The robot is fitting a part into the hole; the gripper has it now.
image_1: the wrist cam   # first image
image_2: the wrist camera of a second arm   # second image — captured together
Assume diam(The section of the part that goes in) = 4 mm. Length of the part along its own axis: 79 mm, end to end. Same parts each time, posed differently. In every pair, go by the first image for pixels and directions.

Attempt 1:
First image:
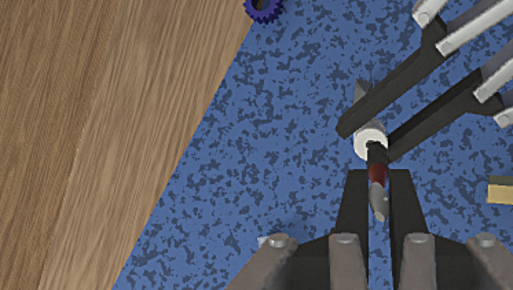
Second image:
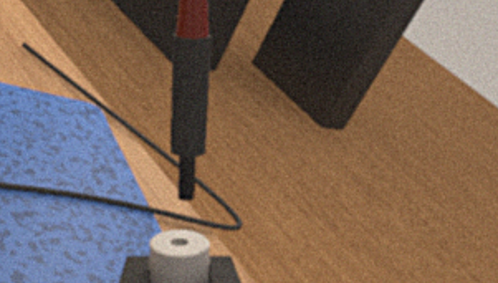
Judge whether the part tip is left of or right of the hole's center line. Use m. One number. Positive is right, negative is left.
0.0025

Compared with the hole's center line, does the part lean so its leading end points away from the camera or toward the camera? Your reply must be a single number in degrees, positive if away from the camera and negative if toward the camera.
1

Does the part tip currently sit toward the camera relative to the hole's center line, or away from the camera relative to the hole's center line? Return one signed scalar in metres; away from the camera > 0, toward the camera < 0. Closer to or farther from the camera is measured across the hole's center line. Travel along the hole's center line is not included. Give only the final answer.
-0.0034

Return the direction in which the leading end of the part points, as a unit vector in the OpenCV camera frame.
[0.02, -0.35, 0.94]

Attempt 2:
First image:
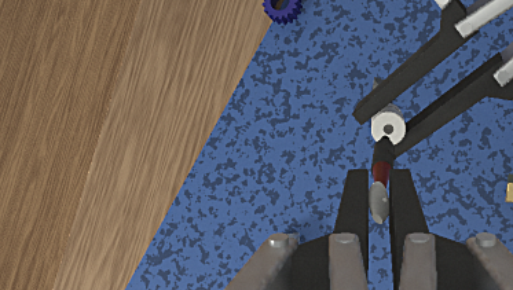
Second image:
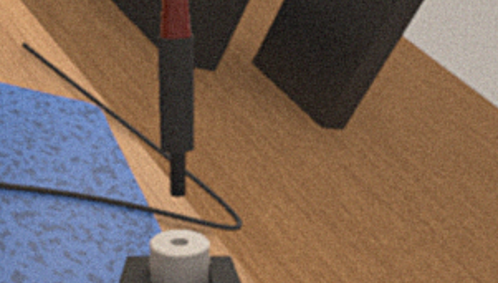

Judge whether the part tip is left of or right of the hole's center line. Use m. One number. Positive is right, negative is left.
-0.0017

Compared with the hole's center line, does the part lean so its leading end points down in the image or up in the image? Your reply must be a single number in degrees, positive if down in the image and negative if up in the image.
-4

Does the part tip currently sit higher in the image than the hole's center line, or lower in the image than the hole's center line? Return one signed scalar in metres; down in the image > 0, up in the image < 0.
0.0020

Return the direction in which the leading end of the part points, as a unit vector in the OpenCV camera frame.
[0.07, -0.38, 0.92]

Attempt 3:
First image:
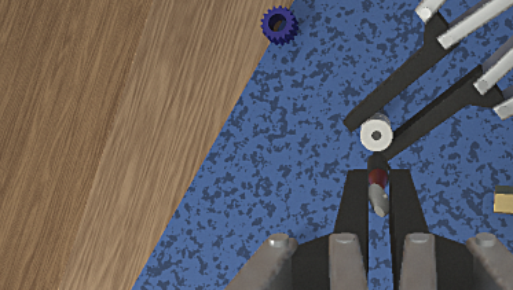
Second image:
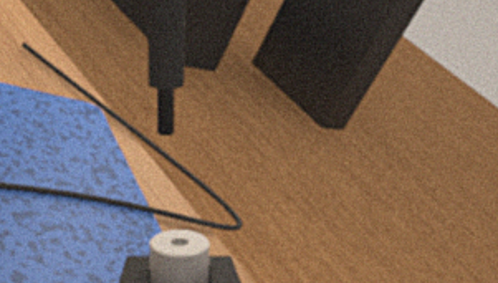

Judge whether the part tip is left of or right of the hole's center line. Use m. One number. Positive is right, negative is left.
0.0001

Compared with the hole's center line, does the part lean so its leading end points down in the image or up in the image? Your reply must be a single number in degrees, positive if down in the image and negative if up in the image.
0

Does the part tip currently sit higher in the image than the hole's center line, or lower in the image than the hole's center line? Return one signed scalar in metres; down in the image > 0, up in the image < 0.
0.0043

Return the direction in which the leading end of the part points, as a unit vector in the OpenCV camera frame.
[0.02, -0.27, 0.96]

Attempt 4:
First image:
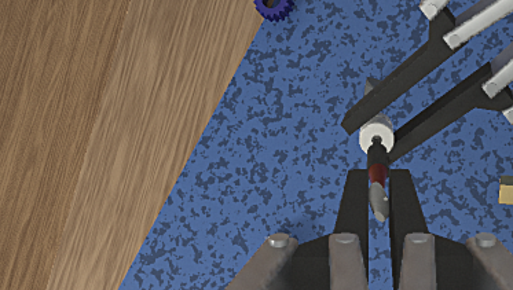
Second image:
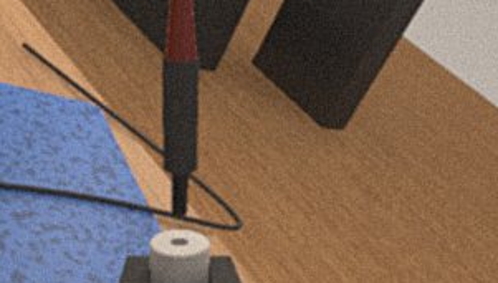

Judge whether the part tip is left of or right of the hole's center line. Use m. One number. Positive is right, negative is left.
0.0000

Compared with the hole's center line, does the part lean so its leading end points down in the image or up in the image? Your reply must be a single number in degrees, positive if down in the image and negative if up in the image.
0

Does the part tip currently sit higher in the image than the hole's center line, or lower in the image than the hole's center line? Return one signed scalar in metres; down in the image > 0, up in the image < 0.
0.0000

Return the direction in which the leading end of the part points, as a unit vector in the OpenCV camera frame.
[0.02, -0.35, 0.94]

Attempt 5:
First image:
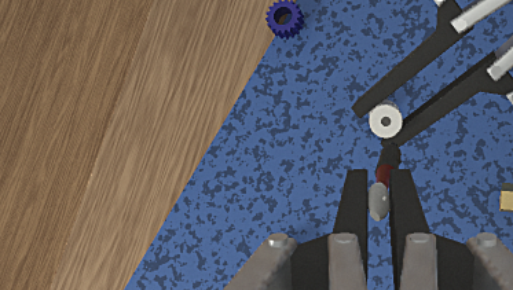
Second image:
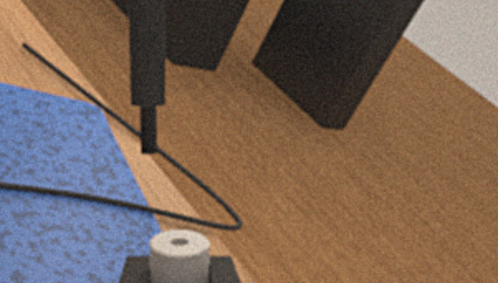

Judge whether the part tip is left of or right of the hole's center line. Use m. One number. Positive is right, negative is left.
0.0024

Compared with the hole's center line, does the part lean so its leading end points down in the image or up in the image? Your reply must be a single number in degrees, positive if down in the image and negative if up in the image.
-5

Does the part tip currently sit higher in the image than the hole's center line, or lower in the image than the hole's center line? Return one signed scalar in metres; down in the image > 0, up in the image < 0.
0.0076

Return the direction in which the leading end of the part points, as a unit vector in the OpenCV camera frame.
[0.12, -0.34, 0.93]

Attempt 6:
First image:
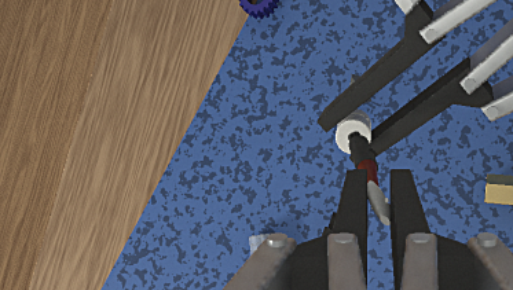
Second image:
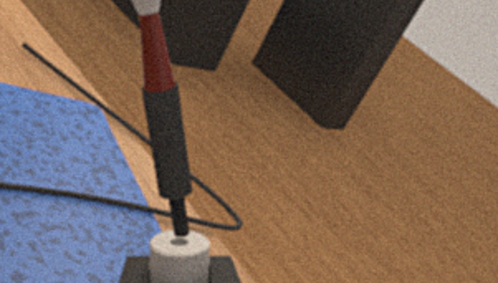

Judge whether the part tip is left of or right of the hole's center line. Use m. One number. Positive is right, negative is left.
0.0011

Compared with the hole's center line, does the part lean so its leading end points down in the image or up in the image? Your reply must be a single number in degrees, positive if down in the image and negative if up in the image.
-4

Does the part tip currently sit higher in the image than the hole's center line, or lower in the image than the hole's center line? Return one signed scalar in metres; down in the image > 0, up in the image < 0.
-0.0016

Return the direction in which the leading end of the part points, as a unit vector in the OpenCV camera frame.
[-0.12, -0.41, 0.90]
